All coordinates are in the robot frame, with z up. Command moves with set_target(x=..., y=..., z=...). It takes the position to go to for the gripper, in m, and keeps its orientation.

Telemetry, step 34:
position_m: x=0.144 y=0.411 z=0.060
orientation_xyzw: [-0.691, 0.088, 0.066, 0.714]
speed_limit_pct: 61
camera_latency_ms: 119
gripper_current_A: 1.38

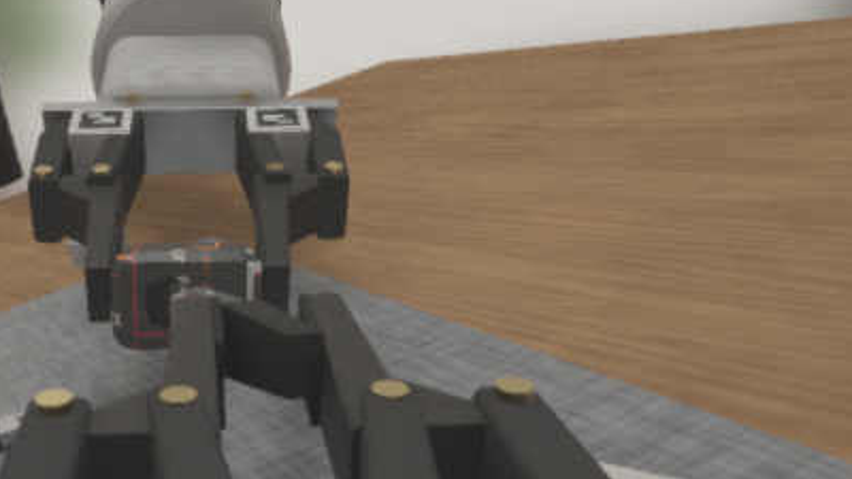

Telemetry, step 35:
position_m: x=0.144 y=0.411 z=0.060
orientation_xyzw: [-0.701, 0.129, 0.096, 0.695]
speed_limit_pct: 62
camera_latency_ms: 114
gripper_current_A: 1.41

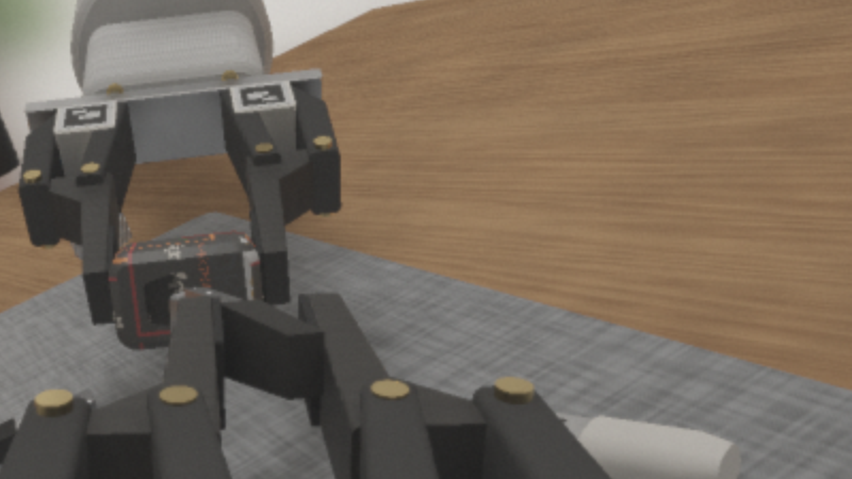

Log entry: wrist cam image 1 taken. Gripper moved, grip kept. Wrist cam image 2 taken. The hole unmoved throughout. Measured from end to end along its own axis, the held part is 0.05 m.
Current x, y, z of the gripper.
x=0.144 y=0.411 z=0.060
